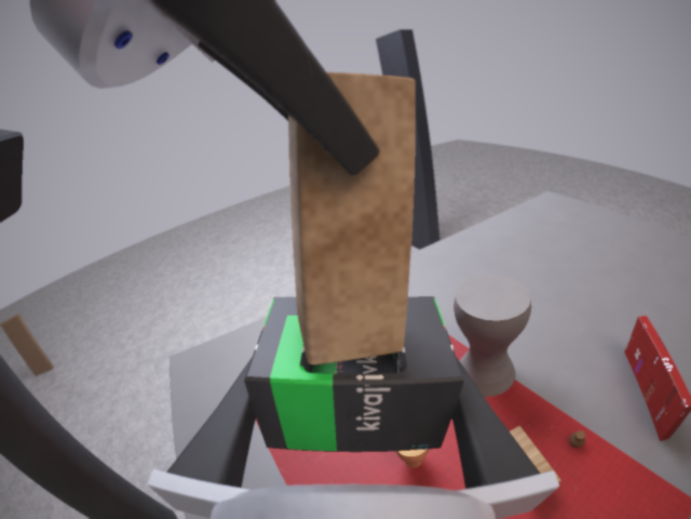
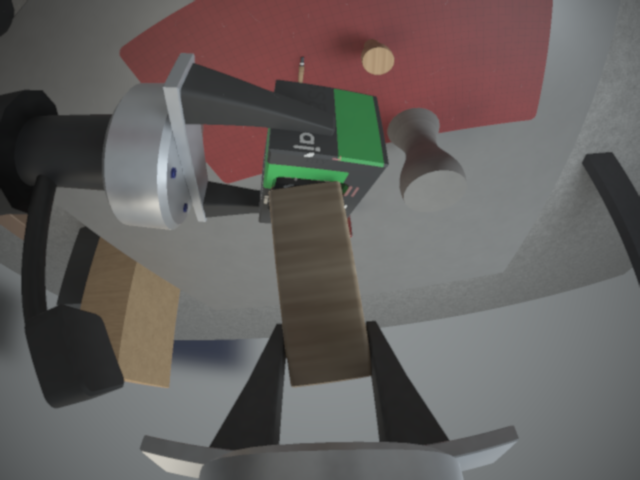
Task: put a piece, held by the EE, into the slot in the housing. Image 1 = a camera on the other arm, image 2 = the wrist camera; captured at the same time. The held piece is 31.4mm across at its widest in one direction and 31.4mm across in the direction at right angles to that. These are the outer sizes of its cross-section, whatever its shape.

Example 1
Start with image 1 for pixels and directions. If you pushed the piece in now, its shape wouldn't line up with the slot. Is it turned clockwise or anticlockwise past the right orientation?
It's turned anticlockwise past it.
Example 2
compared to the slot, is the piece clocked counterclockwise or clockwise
counterclockwise
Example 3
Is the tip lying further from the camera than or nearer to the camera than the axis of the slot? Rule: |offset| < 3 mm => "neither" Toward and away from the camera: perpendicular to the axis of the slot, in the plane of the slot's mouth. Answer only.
neither
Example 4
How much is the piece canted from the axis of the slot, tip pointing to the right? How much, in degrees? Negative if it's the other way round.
0
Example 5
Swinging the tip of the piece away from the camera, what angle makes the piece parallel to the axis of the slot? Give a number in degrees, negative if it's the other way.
7
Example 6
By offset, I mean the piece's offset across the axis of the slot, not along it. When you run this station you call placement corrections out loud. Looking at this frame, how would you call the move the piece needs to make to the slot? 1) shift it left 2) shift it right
2
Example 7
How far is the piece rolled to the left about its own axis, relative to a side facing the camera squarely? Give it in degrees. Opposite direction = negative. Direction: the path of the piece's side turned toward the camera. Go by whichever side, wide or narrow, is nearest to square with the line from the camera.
-14
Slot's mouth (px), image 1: (353, 338)
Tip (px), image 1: (346, 333)
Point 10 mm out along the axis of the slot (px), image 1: (353, 316)
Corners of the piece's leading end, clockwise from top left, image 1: (298, 318), (374, 309), (403, 351), (309, 365)
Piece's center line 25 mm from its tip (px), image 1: (346, 267)
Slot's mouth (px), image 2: (305, 198)
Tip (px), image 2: (306, 200)
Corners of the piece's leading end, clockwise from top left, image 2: (269, 190), (338, 180), (336, 208), (279, 216)
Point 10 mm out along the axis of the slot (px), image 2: (305, 216)
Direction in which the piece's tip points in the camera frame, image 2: [-0.14, -0.94, 0.31]
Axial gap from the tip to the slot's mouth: 2 mm
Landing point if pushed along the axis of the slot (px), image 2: (306, 195)
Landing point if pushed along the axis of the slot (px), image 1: (346, 339)
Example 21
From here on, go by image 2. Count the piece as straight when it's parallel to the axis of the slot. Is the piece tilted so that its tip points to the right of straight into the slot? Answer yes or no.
no
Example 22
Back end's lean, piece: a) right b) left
a
